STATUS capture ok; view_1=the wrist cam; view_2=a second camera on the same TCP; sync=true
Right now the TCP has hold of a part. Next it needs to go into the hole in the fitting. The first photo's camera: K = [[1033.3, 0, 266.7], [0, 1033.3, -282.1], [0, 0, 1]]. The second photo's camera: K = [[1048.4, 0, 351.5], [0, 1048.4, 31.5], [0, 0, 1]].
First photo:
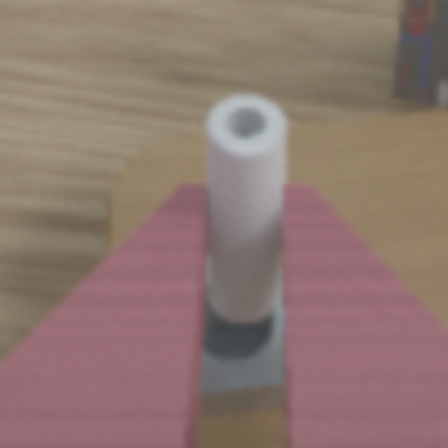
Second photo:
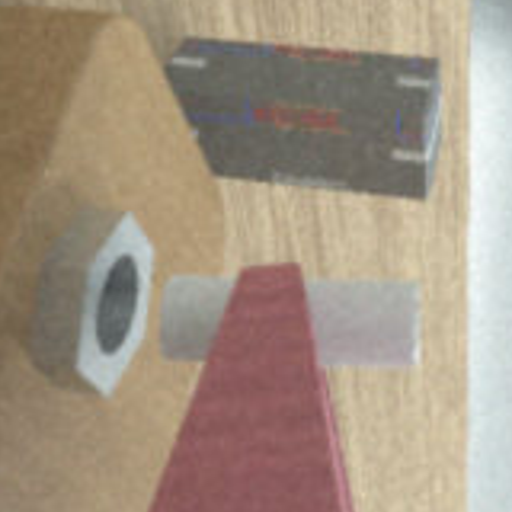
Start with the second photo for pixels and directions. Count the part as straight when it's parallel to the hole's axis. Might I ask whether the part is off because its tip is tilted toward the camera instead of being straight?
Yes
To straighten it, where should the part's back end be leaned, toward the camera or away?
It should be leaned toward the camera.
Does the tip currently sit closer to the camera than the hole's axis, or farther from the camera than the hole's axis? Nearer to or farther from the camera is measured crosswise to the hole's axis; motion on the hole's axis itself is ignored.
farther
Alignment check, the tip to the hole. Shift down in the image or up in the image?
up
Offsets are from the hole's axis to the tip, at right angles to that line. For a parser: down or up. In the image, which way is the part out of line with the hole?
down
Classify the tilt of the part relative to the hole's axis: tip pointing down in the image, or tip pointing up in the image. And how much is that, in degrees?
down, 6°
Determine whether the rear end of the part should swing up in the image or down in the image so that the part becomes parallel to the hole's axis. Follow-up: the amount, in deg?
down, 6°
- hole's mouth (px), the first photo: [233, 316]
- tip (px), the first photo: [243, 290]
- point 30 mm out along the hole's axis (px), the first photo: [229, 170]
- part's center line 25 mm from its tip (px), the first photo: [245, 143]
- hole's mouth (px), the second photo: [118, 304]
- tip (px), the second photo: [170, 317]
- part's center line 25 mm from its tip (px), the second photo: [389, 323]
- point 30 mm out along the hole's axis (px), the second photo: [375, 340]
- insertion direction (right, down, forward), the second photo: [-0.98, -0.08, 0.20]
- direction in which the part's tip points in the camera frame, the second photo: [-0.99, 0.00, 0.10]
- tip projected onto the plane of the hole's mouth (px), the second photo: [121, 310]
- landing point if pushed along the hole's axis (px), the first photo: [244, 317]
